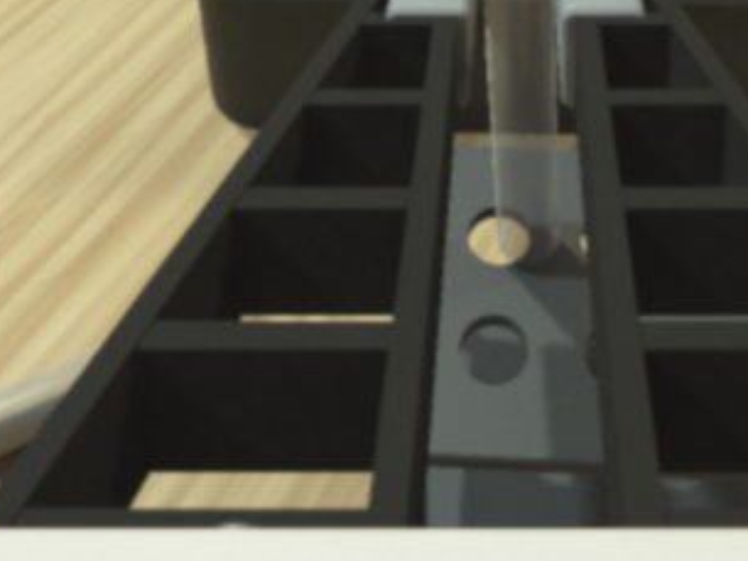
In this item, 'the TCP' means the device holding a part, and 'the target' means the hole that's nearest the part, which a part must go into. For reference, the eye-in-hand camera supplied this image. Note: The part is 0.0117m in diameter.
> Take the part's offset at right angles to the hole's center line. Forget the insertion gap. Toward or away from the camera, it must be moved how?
Away from the camera
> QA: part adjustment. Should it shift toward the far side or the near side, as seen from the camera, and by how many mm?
Far side, 3 mm
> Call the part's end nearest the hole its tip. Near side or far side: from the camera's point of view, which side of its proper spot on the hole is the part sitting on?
Near side
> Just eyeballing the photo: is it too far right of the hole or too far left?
It's too far right.
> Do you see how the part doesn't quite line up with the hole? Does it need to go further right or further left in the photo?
It needs to go further left.
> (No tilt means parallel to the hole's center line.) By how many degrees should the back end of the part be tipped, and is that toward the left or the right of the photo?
4°, toward the right.
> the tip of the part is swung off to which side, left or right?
right
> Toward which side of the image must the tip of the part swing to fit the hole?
Left
